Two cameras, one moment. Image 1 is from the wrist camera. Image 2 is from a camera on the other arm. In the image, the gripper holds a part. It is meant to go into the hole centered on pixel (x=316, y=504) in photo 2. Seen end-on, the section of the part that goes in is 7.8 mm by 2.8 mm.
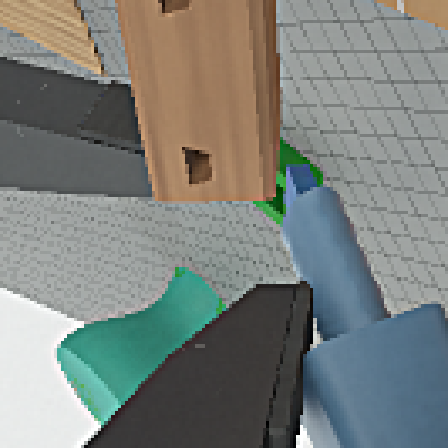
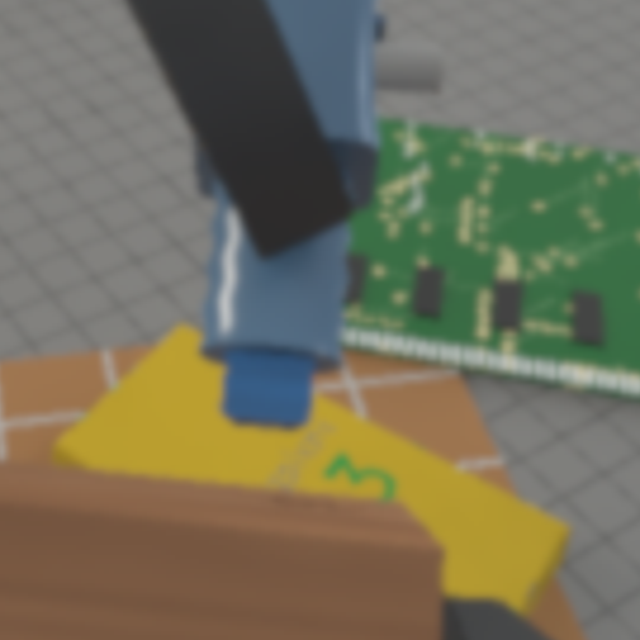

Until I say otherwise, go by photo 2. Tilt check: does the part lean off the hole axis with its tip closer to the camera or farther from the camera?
closer
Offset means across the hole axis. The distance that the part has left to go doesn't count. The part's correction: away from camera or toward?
Toward the camera.
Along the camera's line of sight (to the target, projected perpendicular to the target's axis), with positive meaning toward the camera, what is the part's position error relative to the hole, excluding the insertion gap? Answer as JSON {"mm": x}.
{"mm": -12.1}
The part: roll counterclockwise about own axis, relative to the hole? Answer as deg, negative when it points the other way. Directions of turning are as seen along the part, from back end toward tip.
-3
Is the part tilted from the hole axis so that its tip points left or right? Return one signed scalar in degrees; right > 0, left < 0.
0
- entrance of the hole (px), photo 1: (198, 167)
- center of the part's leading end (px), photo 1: (296, 180)
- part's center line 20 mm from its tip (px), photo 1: (355, 327)
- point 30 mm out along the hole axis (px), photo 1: (166, 410)
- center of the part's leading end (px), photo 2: (265, 424)
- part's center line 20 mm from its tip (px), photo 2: (281, 212)
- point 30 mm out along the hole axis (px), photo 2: (344, 120)
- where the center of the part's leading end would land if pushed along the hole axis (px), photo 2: (260, 480)
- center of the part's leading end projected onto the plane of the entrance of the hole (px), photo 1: (298, 147)
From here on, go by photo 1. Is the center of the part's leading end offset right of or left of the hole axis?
right
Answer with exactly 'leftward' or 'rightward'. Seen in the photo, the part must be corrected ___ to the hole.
leftward
